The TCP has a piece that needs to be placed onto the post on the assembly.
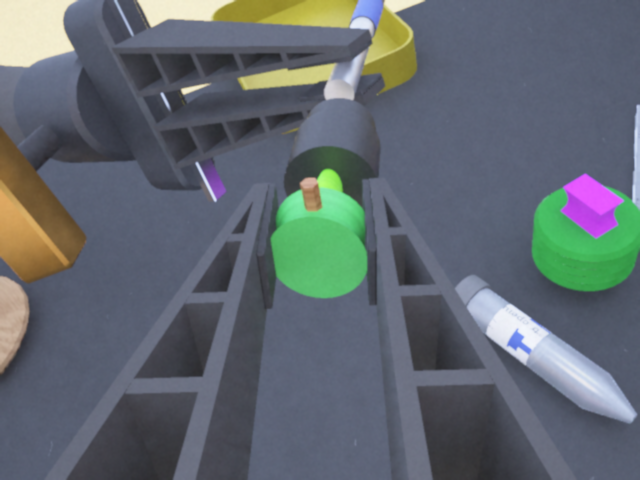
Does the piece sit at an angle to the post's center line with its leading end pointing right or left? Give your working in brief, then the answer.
Leading end at (340, 129)
50 mm back along its center line: (320, 242)
If it were straight, that would be at (305, 240)
The difference has a component of 15.1 px right
At about 4.41 px/mm, that's 15.1 / 4.41 = 3.4 mm
Its rear end leans asin(3.4 / 50) = 4° that way, so its leading end points left
=> Left

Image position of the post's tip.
(339, 93)

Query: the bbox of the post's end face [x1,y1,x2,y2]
[324, 79, 354, 107]

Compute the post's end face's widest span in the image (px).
30 px

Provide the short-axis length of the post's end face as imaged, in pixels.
27 px

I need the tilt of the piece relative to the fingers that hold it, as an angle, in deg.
8°

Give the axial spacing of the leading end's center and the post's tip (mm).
22.0 mm

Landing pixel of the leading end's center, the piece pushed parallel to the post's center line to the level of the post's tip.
(351, 95)
